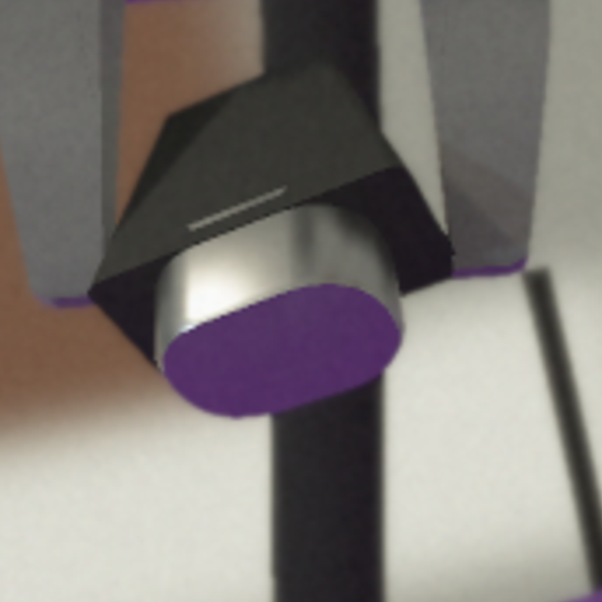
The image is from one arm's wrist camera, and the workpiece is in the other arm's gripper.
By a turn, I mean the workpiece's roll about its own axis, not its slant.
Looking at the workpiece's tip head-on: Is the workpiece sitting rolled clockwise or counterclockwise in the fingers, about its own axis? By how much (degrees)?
Counterclockwise, 19°

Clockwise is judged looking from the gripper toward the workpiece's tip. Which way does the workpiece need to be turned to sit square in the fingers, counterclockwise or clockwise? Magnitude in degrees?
Counterclockwise, 19°

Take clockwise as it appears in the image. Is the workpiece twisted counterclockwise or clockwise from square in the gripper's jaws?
Counterclockwise

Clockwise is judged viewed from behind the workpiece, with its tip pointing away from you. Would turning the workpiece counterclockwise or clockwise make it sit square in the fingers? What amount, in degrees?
Counterclockwise, 19°
